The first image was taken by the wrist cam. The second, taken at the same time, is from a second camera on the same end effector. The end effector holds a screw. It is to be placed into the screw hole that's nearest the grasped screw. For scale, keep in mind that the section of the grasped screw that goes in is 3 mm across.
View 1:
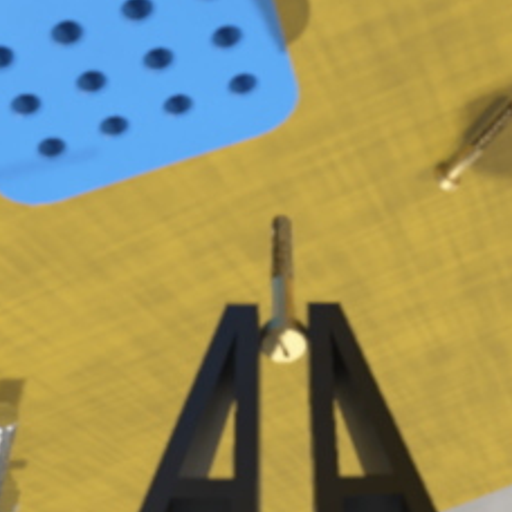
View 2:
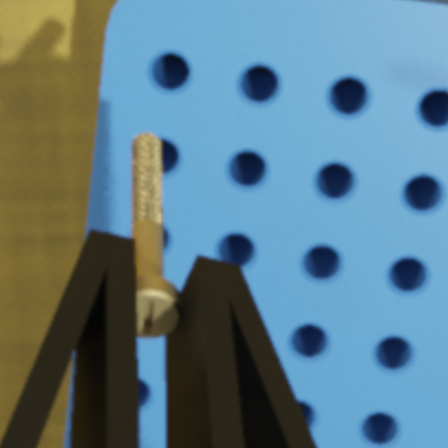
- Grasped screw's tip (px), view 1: (281, 222)
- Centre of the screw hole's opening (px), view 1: (243, 85)
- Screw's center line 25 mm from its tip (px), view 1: (283, 345)
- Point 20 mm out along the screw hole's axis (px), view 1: (272, 181)
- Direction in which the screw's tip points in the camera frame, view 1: [-0.04, -0.62, 0.79]
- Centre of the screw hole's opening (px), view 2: (170, 72)
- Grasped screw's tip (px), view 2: (146, 143)
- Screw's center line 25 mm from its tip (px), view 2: (148, 316)
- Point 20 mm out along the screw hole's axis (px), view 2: (152, 116)
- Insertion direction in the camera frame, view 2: [0.07, -0.31, 0.95]
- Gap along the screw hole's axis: 28 mm
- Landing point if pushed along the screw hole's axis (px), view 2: (172, 78)
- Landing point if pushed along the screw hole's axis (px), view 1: (240, 83)
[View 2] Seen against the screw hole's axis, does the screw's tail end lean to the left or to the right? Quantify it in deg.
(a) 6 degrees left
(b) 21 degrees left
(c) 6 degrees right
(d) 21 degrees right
c
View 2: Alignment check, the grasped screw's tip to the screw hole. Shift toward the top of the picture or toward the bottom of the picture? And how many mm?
Up, 1 mm
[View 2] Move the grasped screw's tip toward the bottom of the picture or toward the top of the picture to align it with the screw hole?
Up
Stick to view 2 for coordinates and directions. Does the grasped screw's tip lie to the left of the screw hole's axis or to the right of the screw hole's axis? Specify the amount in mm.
0 mm
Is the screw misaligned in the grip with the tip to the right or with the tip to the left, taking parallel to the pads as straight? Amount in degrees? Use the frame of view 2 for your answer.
0 degrees
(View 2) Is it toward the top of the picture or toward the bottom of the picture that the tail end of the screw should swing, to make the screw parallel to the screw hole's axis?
Up
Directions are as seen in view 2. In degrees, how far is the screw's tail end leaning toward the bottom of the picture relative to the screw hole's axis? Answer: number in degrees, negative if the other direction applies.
20
